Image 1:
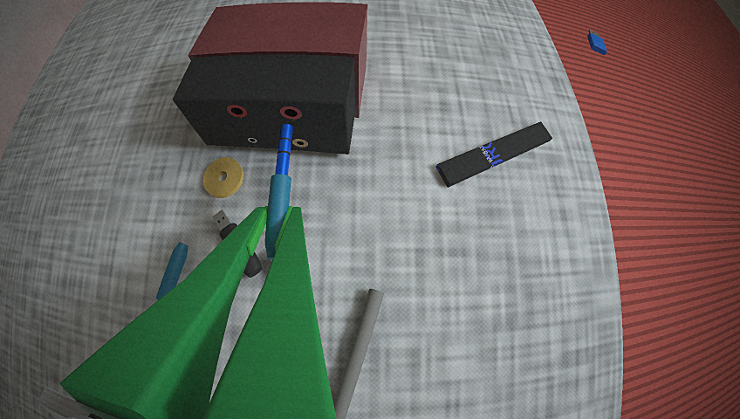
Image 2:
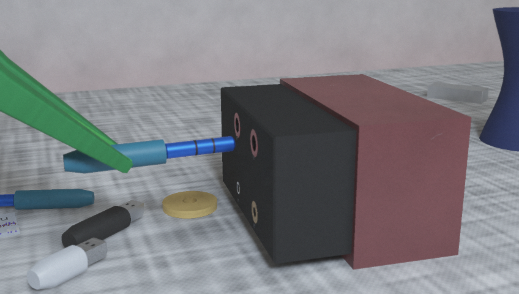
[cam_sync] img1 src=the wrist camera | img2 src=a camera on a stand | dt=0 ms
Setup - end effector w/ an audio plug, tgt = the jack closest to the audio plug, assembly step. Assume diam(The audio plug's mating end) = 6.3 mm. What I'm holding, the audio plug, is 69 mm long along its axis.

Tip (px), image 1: [287, 126]
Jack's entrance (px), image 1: [291, 112]
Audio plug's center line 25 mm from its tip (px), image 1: [282, 169]
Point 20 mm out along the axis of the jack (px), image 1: [282, 144]
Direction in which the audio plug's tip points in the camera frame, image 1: [0.00, -0.95, 0.32]
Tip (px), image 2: [233, 143]
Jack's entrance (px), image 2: [254, 143]
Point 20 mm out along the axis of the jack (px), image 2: [207, 146]
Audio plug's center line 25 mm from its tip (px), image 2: [175, 150]
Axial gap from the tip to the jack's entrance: 9 mm
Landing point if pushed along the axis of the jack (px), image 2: [254, 141]
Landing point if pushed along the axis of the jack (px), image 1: [290, 112]
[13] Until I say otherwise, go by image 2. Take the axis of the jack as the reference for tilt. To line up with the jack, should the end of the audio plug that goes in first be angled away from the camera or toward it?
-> toward
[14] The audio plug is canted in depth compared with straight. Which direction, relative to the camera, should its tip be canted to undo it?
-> Toward the camera
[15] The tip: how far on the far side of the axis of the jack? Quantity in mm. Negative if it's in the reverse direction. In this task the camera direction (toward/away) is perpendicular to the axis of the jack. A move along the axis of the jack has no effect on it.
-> 0
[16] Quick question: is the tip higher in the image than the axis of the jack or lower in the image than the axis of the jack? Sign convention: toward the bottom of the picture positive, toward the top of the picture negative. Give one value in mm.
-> -1
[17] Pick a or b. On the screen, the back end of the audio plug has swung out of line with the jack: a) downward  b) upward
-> a
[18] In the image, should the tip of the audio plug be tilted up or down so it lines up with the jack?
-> down
